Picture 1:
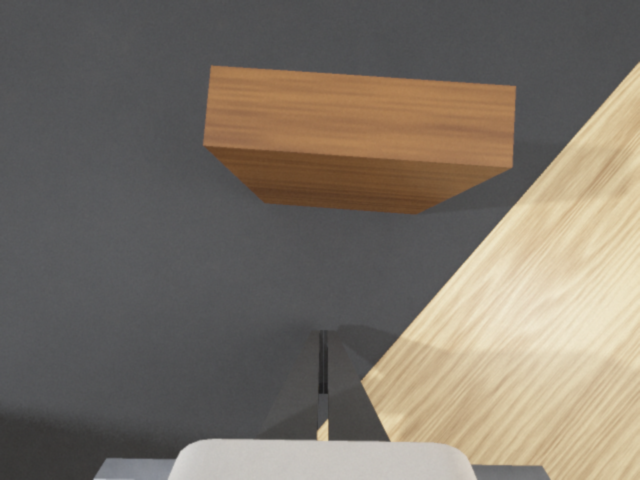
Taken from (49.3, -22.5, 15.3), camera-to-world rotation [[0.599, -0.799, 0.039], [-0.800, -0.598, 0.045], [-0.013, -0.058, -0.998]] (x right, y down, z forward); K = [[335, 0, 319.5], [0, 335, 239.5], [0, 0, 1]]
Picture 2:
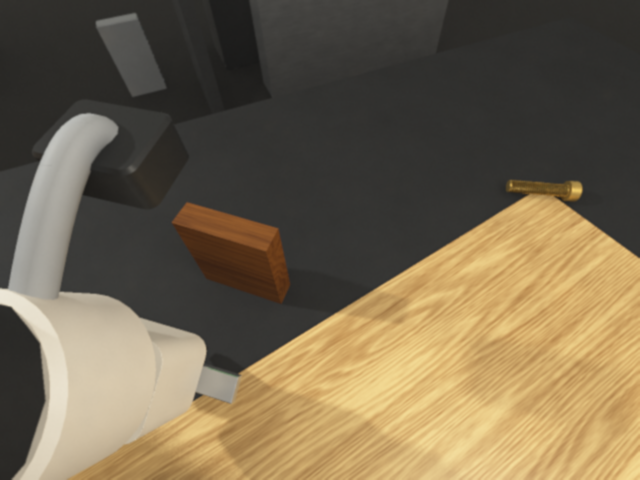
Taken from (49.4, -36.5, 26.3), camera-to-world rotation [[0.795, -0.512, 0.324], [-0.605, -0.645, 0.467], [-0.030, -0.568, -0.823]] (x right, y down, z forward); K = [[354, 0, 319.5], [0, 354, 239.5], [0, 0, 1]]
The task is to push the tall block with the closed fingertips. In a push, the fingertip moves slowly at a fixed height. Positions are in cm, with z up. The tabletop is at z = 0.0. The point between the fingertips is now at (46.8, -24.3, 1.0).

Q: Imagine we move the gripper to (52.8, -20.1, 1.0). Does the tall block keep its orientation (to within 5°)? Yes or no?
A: No

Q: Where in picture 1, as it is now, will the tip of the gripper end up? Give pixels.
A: (328, 162)

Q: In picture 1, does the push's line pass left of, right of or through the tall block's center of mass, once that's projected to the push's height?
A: Left of it
